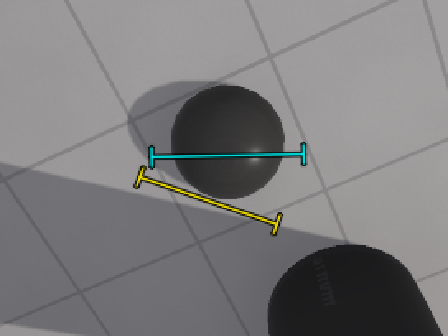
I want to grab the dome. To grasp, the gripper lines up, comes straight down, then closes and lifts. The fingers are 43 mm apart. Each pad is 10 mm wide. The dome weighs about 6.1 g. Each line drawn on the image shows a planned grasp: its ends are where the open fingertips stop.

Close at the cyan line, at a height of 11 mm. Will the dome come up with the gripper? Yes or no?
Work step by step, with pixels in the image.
Open fingertips: (151, 157) and (303, 154)
Way in: clear.
The fingers overlap it by 6 mm from their tips.
They meet a corner or a slope.
That's too steep for friction to hold.
Answer: No
